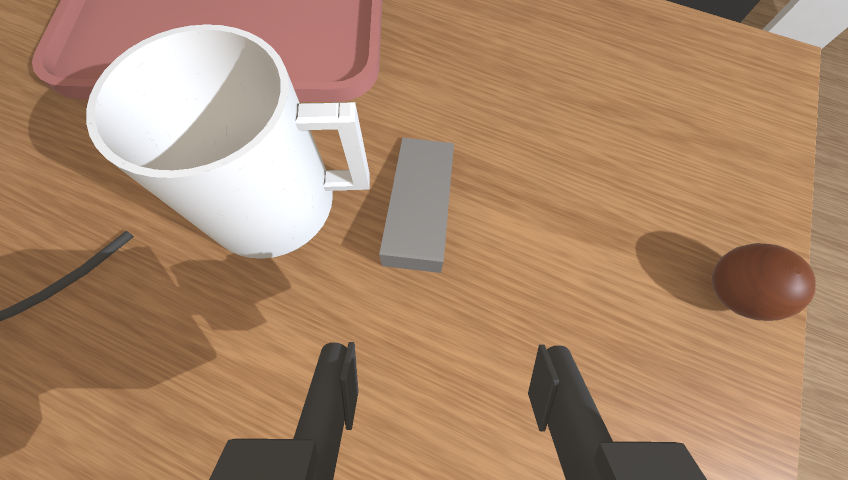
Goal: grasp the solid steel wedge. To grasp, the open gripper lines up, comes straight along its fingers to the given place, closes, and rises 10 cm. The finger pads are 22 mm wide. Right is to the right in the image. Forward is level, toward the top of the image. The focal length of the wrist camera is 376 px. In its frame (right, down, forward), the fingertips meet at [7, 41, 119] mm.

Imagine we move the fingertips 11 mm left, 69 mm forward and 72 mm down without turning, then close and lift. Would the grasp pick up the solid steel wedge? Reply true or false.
false

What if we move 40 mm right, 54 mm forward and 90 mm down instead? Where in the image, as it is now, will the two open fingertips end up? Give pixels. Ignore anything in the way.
[450, 280] and [544, 281]

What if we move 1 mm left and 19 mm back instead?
[349, 435] and [536, 436]

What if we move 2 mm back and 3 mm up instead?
[355, 373] and [535, 375]

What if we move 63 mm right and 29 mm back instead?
[567, 471] and [755, 472]

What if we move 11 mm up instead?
[351, 364] and [544, 367]

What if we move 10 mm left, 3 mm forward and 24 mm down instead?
[339, 362] and [487, 363]
